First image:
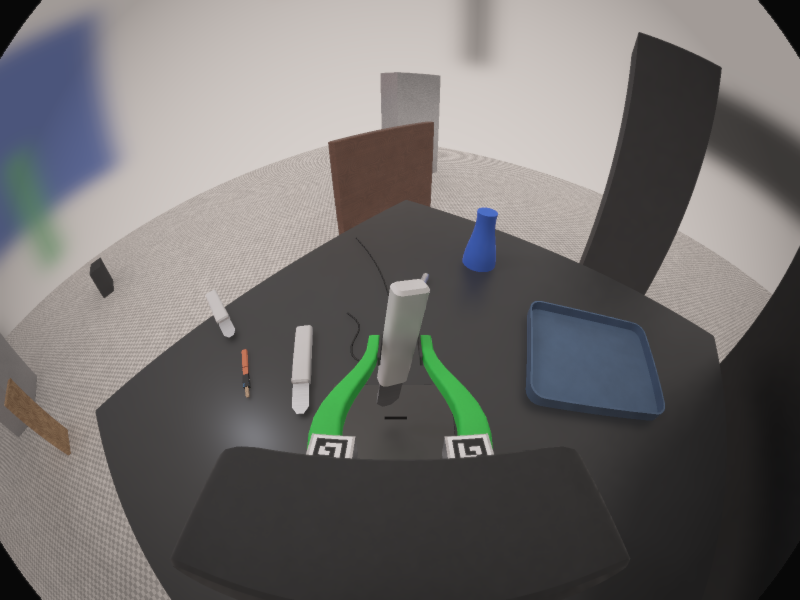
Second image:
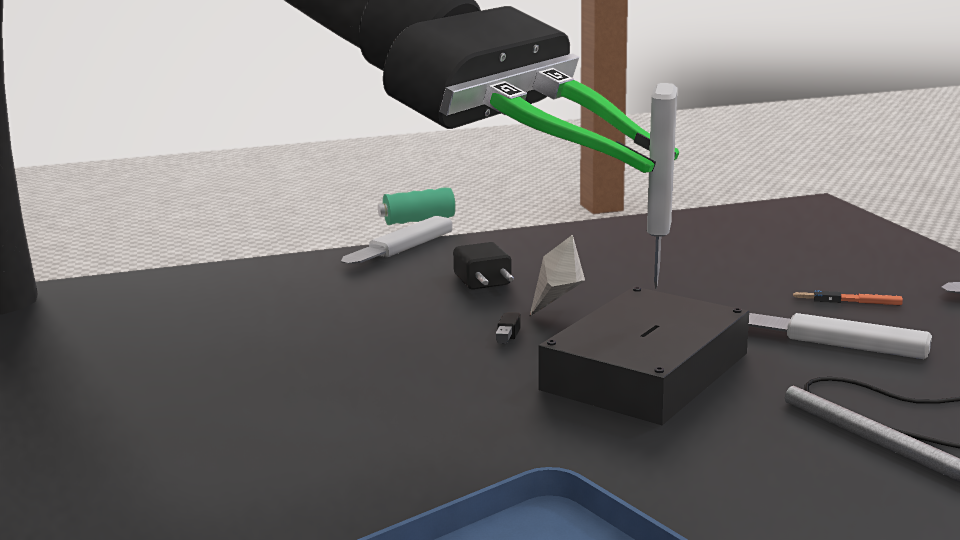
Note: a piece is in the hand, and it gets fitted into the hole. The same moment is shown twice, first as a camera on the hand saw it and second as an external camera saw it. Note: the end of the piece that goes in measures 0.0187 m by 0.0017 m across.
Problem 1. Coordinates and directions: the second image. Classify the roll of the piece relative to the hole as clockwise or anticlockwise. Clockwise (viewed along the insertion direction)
Anticlockwise
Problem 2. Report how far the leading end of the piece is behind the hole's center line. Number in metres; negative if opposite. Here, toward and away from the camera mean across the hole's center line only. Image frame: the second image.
+0.0062
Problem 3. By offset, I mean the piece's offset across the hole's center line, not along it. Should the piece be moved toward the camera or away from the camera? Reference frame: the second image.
toward the camera
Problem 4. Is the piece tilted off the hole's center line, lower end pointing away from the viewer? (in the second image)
Yes
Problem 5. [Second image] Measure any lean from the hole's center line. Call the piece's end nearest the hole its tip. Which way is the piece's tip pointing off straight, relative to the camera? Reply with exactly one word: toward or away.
away
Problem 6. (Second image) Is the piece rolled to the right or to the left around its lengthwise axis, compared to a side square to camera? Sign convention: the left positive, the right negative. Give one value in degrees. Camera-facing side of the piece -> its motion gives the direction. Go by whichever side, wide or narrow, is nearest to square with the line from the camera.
+4
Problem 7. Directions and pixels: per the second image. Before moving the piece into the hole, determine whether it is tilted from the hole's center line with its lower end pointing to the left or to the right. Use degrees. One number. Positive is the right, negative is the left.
-1
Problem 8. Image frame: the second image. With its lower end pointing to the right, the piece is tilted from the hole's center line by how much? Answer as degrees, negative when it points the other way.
-1
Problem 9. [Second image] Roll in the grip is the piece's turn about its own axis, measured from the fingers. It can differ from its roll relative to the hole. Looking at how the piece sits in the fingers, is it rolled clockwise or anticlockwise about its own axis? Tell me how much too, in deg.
23 deg anticlockwise
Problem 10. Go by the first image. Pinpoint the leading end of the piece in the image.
(386, 405)
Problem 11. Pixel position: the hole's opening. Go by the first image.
(395, 418)
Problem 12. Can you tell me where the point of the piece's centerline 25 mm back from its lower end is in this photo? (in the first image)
(390, 388)
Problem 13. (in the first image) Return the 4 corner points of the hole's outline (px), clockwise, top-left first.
(384, 416), (406, 416), (406, 419), (384, 419)
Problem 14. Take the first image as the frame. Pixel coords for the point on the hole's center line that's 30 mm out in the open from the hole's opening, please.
(395, 403)
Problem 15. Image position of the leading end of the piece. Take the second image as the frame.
(656, 285)
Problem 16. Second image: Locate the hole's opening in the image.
(649, 331)
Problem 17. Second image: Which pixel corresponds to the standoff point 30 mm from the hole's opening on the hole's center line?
(651, 283)
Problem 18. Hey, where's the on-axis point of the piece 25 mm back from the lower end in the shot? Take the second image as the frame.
(658, 247)
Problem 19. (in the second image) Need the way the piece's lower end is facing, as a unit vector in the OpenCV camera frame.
[0.04, 0.87, 0.49]
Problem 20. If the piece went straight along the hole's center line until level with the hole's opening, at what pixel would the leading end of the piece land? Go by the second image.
(655, 327)
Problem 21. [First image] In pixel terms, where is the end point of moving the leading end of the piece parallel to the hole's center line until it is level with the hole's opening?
(387, 418)
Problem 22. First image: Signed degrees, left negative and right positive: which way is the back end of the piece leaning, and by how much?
+9°
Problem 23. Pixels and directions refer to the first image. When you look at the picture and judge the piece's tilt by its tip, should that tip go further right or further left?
The tip should go further right.
